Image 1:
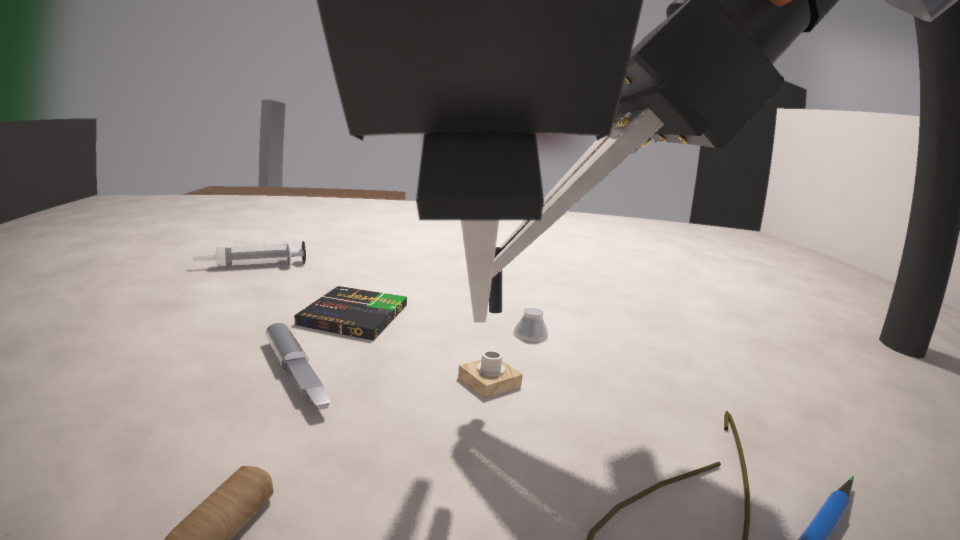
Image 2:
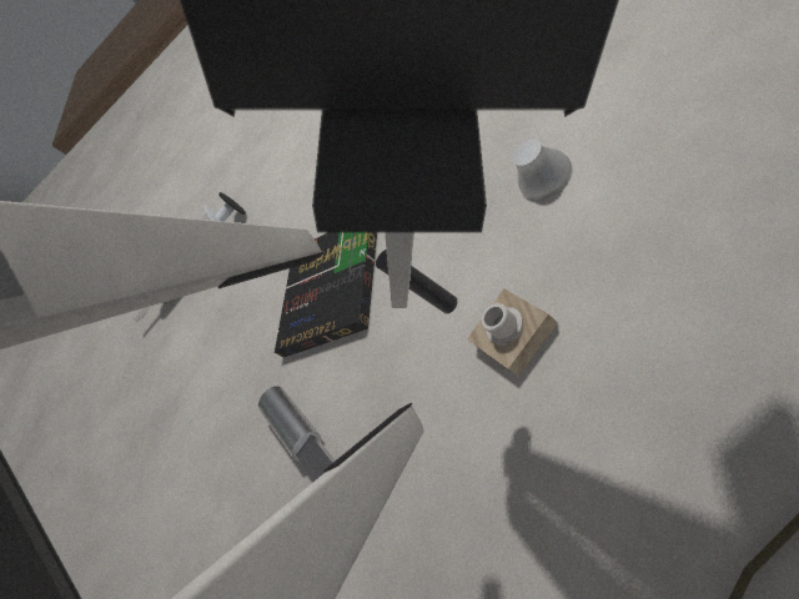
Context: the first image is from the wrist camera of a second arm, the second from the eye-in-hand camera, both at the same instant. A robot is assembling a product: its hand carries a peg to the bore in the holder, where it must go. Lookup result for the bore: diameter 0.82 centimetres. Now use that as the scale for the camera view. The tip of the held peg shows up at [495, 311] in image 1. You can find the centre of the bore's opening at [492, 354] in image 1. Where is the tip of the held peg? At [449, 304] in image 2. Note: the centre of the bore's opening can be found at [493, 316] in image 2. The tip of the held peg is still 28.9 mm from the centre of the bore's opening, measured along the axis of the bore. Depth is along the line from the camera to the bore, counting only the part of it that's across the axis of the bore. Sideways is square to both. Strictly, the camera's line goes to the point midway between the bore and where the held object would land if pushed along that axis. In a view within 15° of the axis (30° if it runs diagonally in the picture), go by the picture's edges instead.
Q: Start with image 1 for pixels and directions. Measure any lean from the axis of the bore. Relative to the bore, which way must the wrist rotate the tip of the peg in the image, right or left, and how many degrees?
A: Left, 6 degrees

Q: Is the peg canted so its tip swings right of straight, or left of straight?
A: Right

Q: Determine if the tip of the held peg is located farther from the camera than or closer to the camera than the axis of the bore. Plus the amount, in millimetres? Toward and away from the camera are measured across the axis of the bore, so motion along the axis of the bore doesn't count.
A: 9.9 mm closer

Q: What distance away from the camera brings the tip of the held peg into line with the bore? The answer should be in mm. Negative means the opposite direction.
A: 9.9

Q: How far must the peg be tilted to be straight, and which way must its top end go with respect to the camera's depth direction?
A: 2 degrees, top end toward the camera

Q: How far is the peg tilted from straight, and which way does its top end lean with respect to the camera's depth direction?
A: 2 degrees, top end away from the camera
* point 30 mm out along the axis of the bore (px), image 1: [498, 302]
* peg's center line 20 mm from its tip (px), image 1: [495, 272]
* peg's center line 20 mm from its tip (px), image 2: [409, 276]
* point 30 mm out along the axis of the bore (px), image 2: [448, 278]
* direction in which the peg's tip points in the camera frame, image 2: [0.68, 0.45, 0.58]
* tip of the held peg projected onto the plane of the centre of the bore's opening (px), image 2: [494, 340]
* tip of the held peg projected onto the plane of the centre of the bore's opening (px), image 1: [489, 362]

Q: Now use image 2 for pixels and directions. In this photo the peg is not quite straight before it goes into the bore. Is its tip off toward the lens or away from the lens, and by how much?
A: Toward the lens, 5°

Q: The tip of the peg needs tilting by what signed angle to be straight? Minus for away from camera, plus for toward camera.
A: -5°
